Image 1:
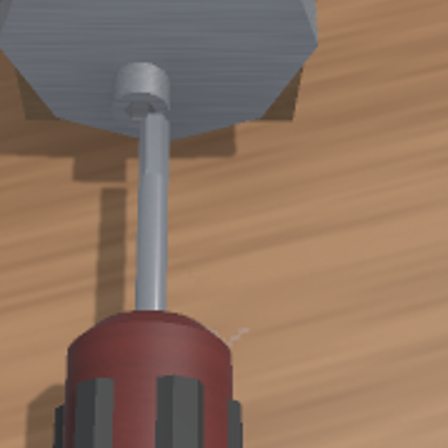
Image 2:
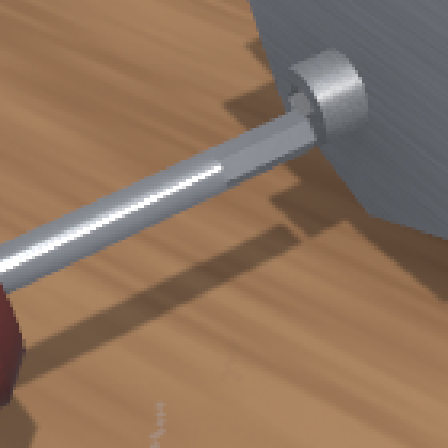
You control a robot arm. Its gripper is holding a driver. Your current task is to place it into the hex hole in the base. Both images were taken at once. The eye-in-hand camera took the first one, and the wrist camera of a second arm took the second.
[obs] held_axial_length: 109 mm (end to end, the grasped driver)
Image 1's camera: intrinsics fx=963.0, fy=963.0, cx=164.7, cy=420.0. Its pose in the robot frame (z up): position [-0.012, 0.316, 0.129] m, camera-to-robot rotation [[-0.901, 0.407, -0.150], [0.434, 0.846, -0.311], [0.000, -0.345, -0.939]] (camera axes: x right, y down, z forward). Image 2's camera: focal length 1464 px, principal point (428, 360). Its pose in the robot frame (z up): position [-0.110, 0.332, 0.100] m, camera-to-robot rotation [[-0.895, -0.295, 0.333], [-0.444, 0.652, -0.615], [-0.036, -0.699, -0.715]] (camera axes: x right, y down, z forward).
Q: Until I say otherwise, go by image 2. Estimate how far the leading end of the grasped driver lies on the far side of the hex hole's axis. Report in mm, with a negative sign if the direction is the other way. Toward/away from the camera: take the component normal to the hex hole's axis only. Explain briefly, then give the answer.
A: Image 2: tip at (305, 128), hex hole at (302, 108)
Image 1: tip at (154, 120), hex hole at (140, 110)
Let g be the gap along the axis, d the offset away from image 2's camera, and s the offset downward in image 2
s ≈ 1.9 mm
In image 2 it looks 0.5 mm out along the axis: 0.91 g + 0.41 d = 0.5
In image 1 it looks 2.0 mm across the axis (right is positive): -0.74 d + 0.67 s = 2.0
Solving: g = 1.0 mm, d = -1.0 mm
Answer: -1.0
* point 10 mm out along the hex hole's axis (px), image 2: (212, 150)
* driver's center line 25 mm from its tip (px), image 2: (67, 240)
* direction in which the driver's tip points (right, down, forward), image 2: [0.80, -0.45, 0.40]
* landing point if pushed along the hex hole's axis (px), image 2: (314, 124)
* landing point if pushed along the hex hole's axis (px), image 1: (154, 114)
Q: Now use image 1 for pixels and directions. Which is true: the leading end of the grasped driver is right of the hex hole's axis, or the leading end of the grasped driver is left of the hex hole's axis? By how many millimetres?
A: right, 2.0 mm
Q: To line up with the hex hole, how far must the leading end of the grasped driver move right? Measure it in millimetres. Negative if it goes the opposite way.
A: -2.0
